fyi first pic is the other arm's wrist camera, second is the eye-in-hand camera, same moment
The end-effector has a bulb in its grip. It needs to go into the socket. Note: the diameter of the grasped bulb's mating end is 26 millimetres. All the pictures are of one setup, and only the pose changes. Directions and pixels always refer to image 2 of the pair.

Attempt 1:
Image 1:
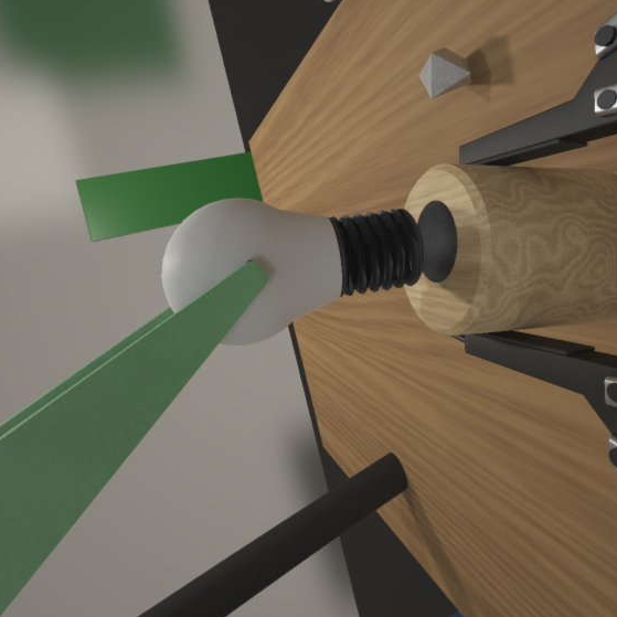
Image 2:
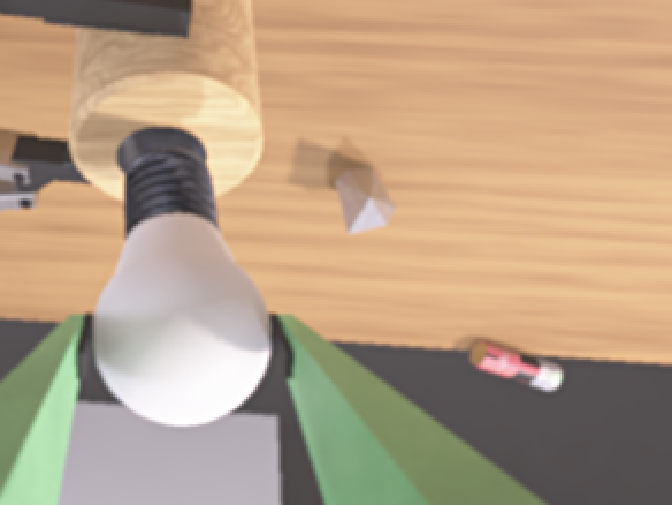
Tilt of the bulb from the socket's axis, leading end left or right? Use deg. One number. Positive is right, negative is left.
-3
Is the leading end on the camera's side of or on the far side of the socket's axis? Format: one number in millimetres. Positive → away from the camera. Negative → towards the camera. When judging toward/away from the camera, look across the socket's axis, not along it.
-1.4
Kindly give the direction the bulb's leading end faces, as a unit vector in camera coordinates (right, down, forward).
[-0.05, -0.81, 0.58]
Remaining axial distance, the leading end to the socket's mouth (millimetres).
9.0 mm

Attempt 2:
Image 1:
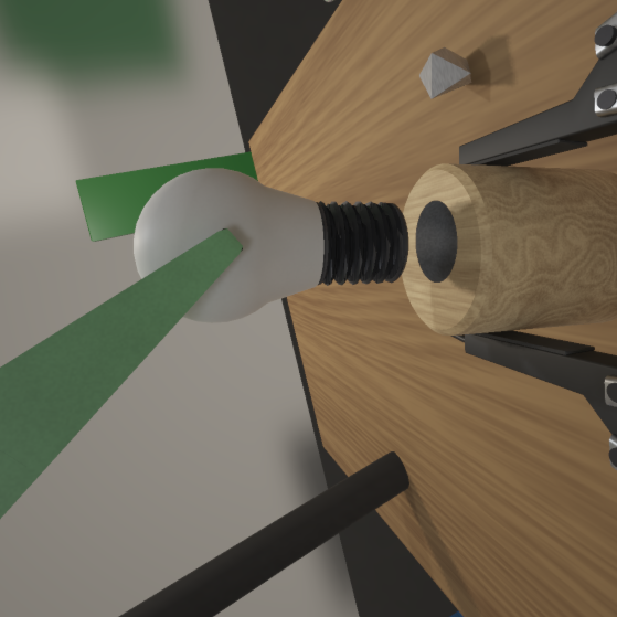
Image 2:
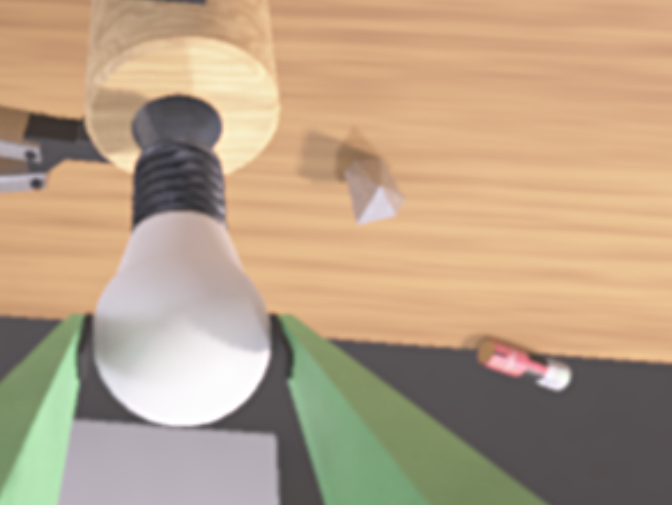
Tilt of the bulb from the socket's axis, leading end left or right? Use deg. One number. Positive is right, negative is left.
0
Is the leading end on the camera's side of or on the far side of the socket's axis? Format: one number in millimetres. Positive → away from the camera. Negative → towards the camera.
0.0
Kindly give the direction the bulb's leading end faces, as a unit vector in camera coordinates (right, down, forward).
[0.00, -0.86, 0.51]
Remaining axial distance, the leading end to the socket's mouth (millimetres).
15.0 mm

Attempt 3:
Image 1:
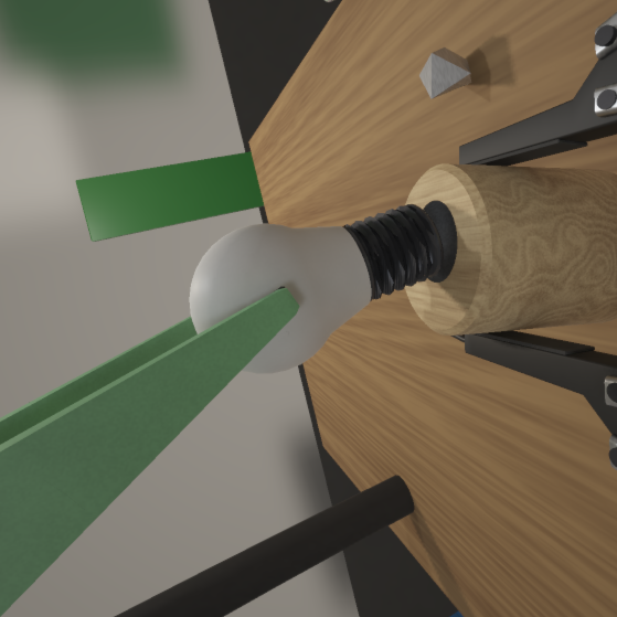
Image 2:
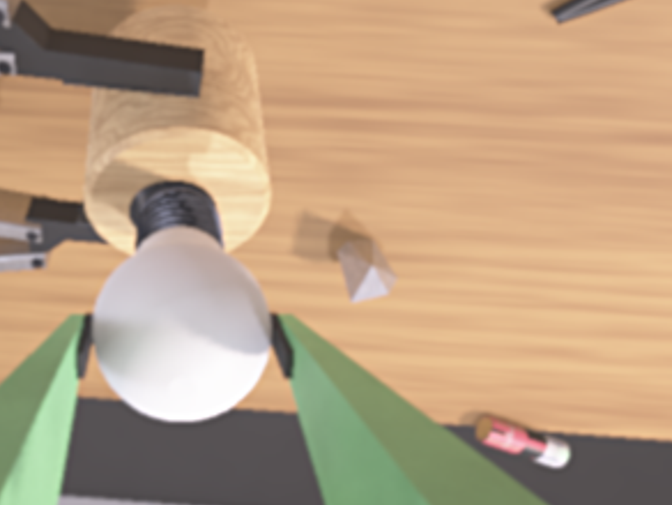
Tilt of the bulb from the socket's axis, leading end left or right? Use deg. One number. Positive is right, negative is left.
0
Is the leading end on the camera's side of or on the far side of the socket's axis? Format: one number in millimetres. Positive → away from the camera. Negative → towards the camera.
0.8
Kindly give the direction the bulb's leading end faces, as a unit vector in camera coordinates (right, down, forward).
[0.01, -0.59, 0.81]
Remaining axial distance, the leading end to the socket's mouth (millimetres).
3.7 mm

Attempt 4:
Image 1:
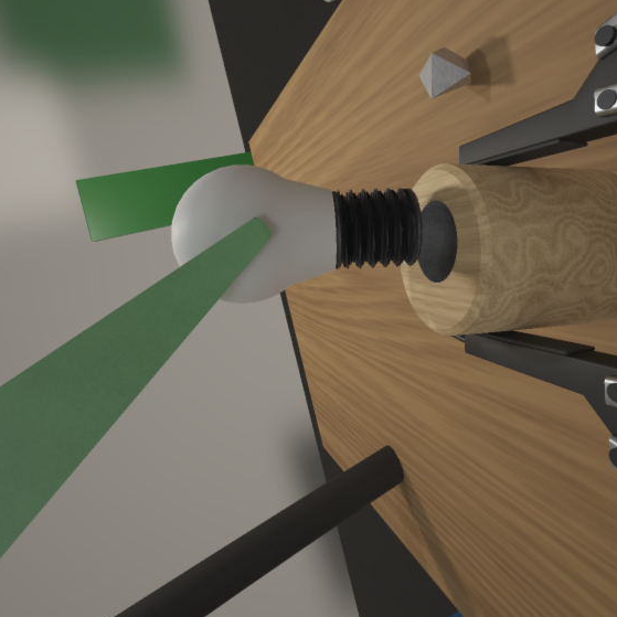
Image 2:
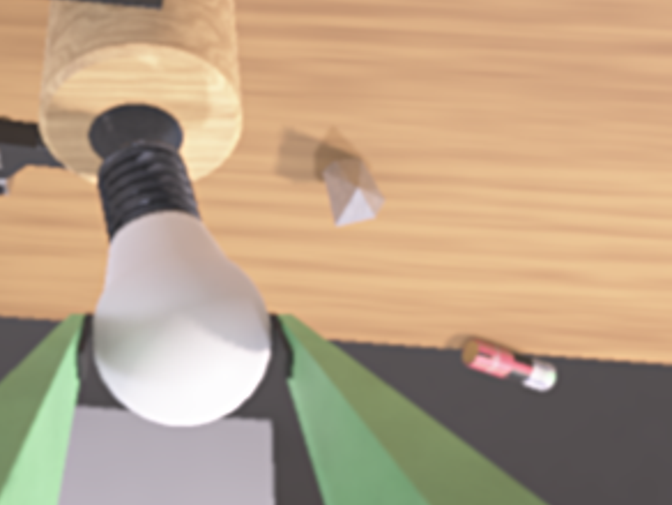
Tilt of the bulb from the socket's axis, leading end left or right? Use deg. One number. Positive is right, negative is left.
-11
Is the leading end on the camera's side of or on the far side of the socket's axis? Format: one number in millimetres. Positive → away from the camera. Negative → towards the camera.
5.0
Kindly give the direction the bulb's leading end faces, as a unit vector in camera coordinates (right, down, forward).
[-0.20, -0.84, 0.50]
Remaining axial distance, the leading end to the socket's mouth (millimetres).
7.5 mm
